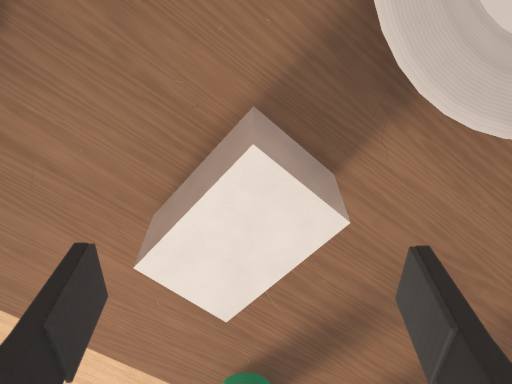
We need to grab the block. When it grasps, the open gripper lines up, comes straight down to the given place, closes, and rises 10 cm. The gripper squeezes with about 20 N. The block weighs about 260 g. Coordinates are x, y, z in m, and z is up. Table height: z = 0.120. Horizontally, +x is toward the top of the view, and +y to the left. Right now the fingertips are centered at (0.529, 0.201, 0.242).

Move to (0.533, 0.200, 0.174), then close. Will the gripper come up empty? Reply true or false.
true
